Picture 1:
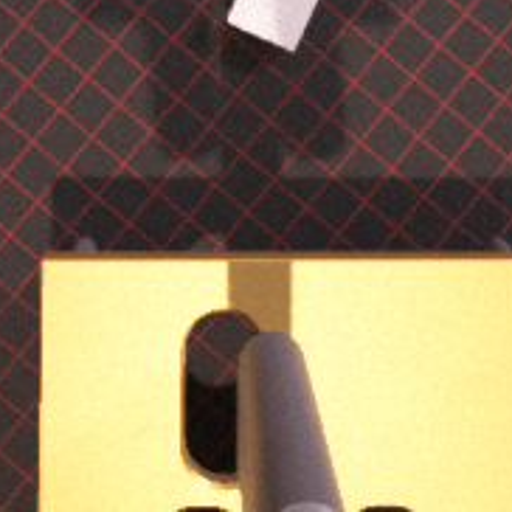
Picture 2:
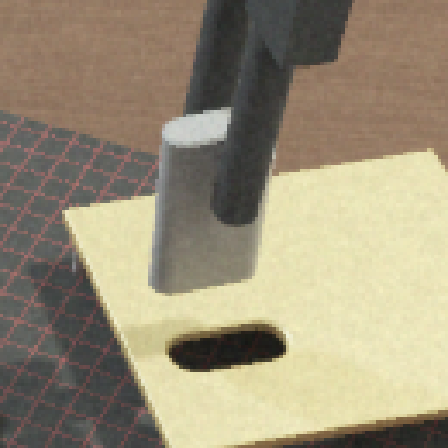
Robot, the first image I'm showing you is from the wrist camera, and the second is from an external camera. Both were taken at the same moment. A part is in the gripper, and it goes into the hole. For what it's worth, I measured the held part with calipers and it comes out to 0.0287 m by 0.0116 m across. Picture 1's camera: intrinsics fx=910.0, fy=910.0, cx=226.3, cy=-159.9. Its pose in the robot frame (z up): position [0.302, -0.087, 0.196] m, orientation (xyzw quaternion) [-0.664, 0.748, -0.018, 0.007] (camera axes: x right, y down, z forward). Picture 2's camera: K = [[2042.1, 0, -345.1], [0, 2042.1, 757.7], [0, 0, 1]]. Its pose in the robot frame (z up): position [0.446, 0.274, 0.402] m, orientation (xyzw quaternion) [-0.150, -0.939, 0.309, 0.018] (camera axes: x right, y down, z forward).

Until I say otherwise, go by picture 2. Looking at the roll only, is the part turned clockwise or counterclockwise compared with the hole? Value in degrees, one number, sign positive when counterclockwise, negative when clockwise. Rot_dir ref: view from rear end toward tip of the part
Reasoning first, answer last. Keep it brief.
Across its tip, its midline runs from (152, 286) to (252, 266)
Matched to the hole, that would run from (152, 286) to (252, 266)
So it's rolled about 0°
So: 0
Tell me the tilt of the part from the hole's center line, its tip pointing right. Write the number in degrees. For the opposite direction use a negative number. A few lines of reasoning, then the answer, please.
Tip at (202, 276)
30 mm back along its center line: (214, 181)
If it were straight, that would be at (221, 182)
The difference has a component of 6.9 px left
At about 4.12 px/mm, that's 6.9 / 4.12 = 1.7 mm
Its rear end leans asin(1.7 / 30) = 3° that way, so its tip points right
So: 3
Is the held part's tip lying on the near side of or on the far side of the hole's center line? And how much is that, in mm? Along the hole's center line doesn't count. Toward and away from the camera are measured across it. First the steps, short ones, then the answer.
Picture 2: tip at (202, 276), hole at (228, 345)
Picture 1: tip at (271, 416), hole at (224, 399)
Let g be the gap along the axis, d the offset away from picture 2's camera, and s the offset to the right in picture 2
s ≈ -10.3 mm
In picture 2 it looks 16.0 mm out along the axis: 0.74 g + 0.67 d + 0.01 s = 16.0
In picture 1 it looks 8.1 mm across the axis (right is positive): 0.88 d - 0.47 s = 8.1
Solving: g = 18.4 mm, d = 3.7 mm
So: far side, 3.7 mm
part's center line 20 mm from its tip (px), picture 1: (284, 489)
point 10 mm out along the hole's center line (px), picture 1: (224, 431)
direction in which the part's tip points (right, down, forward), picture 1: [-0.04, 0.08, 1.00]
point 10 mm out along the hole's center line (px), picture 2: (234, 316)
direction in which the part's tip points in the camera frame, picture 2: [0.11, 0.60, 0.79]
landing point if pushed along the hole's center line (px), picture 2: (191, 329)
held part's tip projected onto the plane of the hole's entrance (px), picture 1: (265, 358)
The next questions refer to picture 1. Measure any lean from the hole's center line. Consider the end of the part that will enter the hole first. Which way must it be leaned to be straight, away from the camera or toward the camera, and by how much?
Toward the camera, 3°
